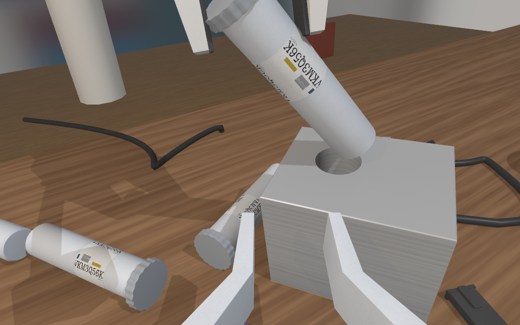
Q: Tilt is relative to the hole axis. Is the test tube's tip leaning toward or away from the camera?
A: It's leaning away from the camera.
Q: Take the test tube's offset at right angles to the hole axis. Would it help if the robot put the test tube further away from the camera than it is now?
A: No
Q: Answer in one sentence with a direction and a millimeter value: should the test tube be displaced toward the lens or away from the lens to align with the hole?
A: It should be displaced 3.6 mm toward the lens.
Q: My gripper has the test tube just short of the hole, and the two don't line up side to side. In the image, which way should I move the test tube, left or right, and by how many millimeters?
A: Left, 8.2 mm
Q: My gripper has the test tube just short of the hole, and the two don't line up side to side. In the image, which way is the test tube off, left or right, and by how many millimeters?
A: Right, 8.2 mm
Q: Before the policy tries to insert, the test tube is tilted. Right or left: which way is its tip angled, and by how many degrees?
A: Right, 31 degrees
